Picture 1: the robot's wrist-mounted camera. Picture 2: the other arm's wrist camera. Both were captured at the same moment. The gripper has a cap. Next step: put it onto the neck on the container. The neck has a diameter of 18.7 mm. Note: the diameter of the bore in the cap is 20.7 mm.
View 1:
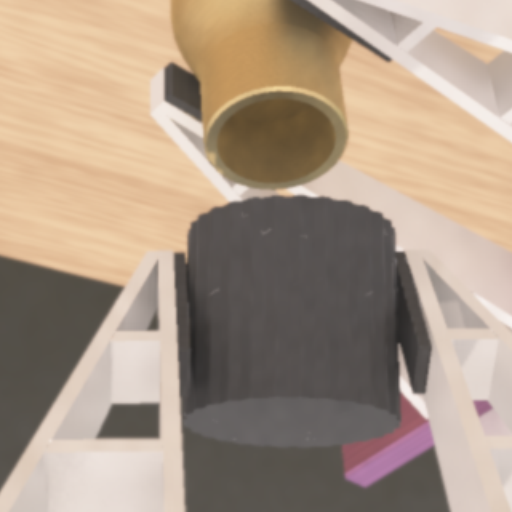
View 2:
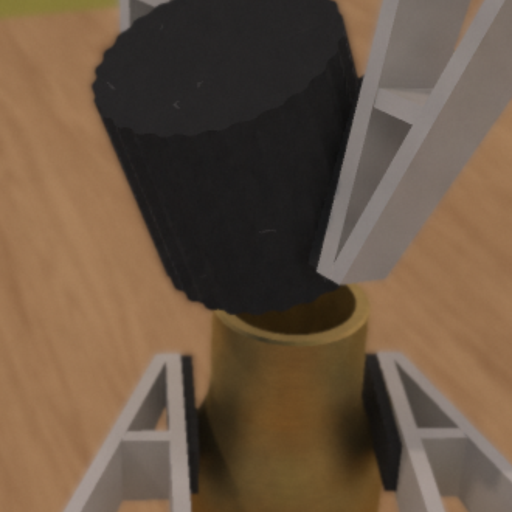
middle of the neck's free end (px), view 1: (276, 142)
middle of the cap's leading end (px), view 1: (291, 234)
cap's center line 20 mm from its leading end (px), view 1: (291, 389)
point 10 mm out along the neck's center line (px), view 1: (281, 199)
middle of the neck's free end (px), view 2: (290, 299)
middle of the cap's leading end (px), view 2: (274, 230)
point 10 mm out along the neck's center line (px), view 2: (295, 225)
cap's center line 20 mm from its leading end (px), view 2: (226, 86)
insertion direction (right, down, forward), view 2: [-0.01, 0.84, 0.54]
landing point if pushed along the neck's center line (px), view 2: (269, 317)
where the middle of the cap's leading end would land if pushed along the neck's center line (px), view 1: (284, 167)
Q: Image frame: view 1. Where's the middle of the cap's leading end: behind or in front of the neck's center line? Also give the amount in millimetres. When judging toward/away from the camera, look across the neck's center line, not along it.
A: behind, 4.9 mm
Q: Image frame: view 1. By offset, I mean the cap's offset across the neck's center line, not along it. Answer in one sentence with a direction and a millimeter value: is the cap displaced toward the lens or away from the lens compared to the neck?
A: It is displaced 4.9 mm away from the lens.
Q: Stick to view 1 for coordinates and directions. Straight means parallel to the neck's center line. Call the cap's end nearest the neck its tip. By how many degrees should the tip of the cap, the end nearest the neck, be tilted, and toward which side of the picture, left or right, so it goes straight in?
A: 5° to the left
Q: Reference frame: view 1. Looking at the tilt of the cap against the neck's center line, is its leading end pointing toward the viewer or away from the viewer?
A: toward
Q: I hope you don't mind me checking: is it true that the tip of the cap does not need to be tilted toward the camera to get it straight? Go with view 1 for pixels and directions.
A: Yes
